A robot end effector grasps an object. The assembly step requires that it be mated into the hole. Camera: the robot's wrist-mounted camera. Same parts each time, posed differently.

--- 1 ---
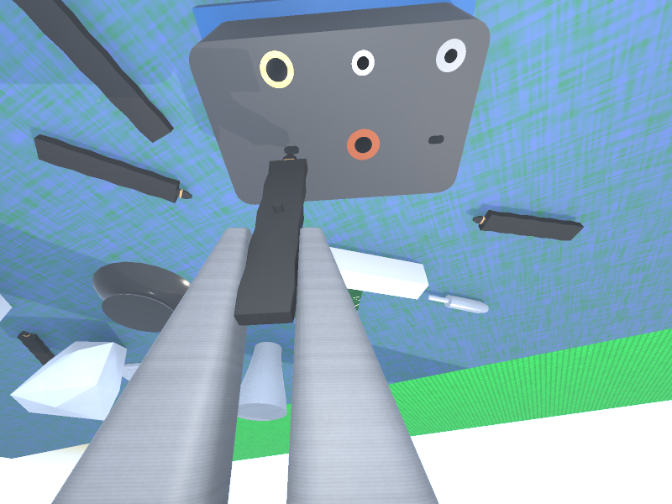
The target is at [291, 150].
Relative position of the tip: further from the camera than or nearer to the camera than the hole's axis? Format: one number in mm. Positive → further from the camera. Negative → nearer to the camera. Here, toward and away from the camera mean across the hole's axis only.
-0.2

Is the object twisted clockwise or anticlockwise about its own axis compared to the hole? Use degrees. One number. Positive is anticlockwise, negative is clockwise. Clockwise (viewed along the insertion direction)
0.0

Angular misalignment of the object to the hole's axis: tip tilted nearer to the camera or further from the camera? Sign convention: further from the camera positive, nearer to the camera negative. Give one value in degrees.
-0.2

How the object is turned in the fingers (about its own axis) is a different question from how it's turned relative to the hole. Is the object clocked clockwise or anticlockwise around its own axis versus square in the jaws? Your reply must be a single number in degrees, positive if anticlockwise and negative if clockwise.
+4.4

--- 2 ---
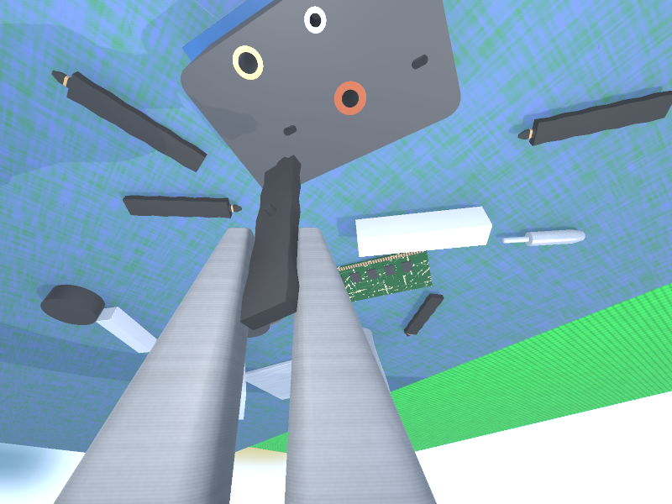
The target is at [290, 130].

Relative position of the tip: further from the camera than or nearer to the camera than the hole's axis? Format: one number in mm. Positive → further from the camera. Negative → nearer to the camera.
+2.5

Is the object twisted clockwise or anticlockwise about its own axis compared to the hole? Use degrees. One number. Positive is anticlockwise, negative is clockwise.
+3.8

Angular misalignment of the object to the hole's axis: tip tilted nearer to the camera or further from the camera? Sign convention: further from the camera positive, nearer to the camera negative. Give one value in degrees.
+2.4

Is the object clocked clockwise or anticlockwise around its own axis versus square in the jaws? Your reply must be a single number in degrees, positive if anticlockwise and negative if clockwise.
+31.0

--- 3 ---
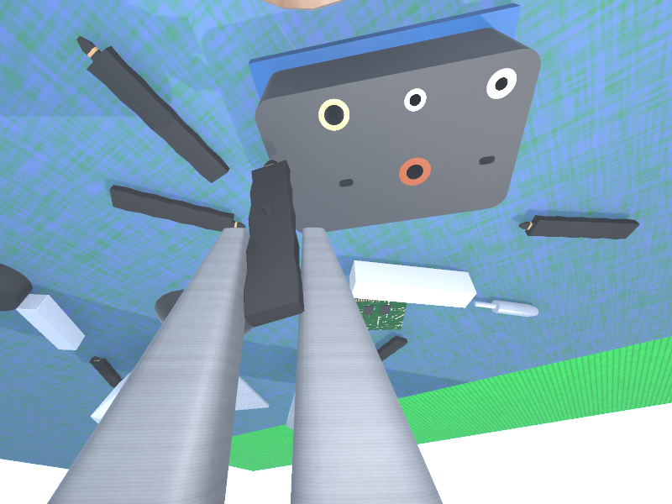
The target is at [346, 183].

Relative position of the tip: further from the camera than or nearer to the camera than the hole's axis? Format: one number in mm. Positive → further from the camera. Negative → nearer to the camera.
-6.9

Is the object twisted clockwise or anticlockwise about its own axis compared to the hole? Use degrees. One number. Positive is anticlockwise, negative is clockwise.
+4.1

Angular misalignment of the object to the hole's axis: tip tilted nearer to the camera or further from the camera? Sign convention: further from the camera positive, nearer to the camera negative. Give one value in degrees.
+3.0

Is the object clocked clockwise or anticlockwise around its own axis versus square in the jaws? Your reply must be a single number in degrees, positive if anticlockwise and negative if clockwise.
+14.8

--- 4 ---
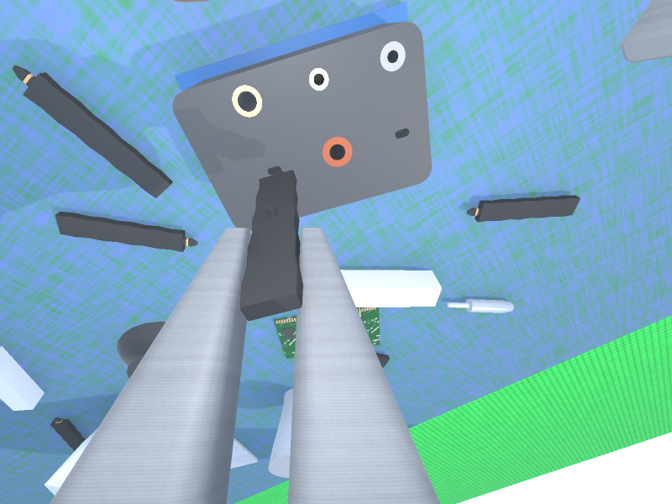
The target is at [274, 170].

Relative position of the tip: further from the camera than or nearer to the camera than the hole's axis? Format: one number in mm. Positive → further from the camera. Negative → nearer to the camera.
-4.0

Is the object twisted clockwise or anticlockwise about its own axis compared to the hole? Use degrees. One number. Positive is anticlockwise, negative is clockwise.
-1.1

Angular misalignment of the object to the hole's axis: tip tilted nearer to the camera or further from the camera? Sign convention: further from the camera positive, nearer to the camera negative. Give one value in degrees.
-1.5

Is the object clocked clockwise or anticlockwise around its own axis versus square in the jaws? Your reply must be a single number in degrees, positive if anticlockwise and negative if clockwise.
+13.5
